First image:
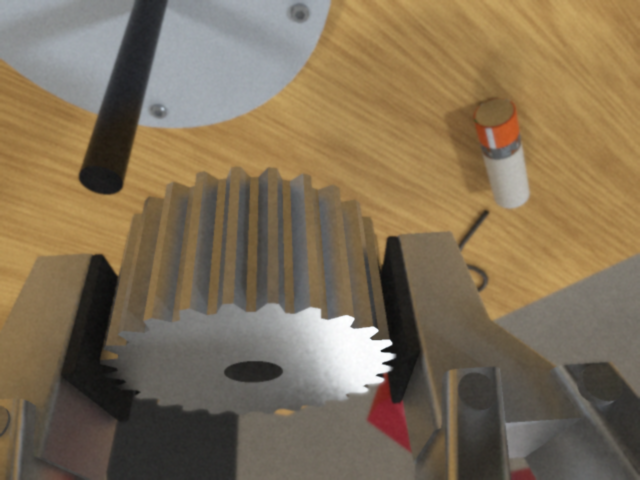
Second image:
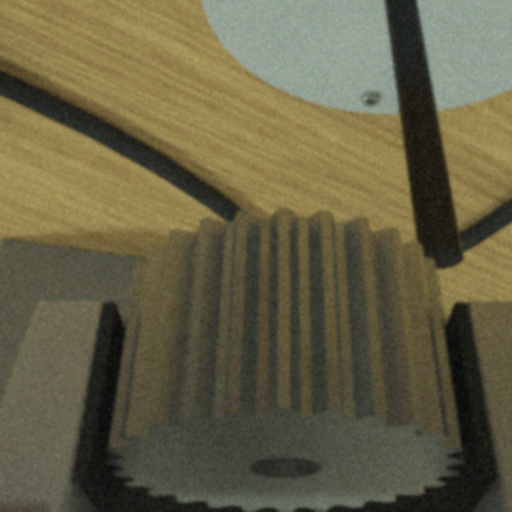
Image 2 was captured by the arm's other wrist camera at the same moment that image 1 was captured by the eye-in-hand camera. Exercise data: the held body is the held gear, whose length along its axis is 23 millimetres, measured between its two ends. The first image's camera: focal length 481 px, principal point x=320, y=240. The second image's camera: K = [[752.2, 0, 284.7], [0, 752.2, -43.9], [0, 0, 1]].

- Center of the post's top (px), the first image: x=101, y=181
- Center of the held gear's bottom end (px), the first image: x=256, y=252
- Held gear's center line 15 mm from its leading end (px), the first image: x=254, y=327
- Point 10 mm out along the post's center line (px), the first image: x=88, y=226
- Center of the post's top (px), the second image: x=441, y=258
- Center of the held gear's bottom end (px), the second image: x=285, y=285
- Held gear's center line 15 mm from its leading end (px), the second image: x=285, y=399
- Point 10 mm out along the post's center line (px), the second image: x=451, y=321
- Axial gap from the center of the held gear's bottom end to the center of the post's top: 9.4 mm
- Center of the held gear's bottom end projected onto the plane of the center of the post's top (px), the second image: x=285, y=225
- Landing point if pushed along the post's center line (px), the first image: x=257, y=212
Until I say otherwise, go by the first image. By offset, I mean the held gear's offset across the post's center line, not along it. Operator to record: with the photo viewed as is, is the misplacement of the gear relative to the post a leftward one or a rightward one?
Rightward
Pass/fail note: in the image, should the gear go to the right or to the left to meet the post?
To the left
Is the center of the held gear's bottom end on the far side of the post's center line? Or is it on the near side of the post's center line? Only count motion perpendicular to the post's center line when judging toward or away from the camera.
Far side
